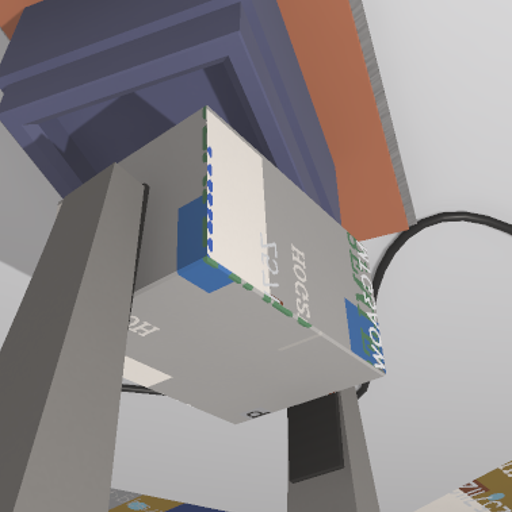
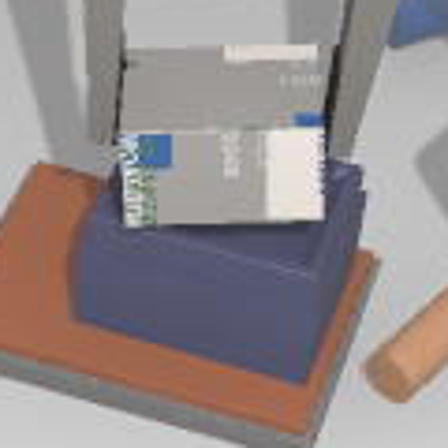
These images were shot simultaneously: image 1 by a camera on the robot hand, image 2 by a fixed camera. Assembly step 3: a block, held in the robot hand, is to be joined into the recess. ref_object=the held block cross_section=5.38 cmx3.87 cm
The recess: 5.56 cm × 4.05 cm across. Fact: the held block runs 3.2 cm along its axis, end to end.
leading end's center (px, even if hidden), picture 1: [222, 225]
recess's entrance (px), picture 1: [186, 200]
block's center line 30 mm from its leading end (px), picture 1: [224, 352]
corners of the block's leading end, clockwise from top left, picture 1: [61, 200], [206, 106], [363, 246], [232, 304]
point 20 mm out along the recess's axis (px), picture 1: [179, 267]
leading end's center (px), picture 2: [223, 180]
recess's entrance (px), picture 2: [229, 190]
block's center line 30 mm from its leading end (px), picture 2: [220, 92]
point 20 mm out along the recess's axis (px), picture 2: [236, 135]
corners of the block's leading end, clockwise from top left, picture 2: [129, 142], [315, 136], [321, 220], [127, 226]
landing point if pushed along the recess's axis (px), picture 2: [219, 209]
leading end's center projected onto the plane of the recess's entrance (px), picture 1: [223, 190]

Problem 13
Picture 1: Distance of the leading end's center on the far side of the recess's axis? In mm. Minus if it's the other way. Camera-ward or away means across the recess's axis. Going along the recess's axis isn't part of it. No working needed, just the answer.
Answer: -3.8

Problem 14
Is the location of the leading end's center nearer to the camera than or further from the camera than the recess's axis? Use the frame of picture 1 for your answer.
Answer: nearer

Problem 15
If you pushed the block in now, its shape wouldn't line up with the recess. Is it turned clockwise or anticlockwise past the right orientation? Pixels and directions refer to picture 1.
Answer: It's turned anticlockwise past it.

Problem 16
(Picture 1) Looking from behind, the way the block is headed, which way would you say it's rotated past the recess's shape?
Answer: Counterclockwise.

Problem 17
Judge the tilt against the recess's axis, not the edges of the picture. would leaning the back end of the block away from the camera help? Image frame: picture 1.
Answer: no

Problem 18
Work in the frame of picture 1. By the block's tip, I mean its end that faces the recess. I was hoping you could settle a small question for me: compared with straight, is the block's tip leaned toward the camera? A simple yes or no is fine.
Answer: Yes

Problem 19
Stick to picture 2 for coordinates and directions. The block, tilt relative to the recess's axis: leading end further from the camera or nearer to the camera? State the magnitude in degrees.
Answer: nearer, 2°

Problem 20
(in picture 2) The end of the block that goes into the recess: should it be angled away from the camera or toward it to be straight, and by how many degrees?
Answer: Away from the camera, 2°

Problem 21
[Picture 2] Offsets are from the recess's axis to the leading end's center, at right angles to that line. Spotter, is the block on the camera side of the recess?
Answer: Yes

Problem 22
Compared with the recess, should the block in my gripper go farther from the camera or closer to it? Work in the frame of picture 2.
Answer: It should go farther from the camera.

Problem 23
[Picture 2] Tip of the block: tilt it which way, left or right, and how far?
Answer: 7° to the left

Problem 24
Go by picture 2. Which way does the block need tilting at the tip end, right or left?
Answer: Left
